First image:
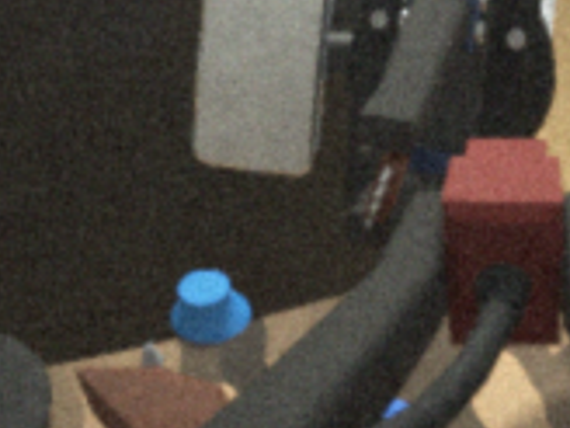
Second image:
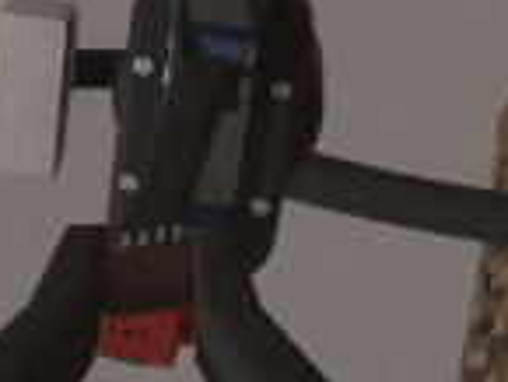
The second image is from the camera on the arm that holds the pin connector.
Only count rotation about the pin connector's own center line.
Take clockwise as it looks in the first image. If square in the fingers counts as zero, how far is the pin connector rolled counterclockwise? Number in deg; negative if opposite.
-11.5

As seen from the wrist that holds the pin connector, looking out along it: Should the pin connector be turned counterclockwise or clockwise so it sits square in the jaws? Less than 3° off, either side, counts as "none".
clockwise

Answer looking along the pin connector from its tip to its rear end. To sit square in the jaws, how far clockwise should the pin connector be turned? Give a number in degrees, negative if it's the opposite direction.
-11.5

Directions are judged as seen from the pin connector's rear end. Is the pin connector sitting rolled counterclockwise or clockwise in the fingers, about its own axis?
counterclockwise
